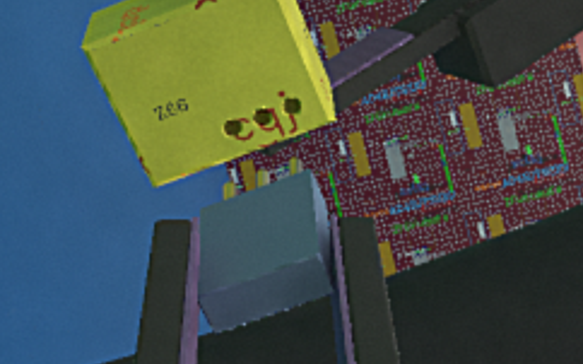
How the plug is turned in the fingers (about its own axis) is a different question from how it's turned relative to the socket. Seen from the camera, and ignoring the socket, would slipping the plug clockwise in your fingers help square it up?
Yes
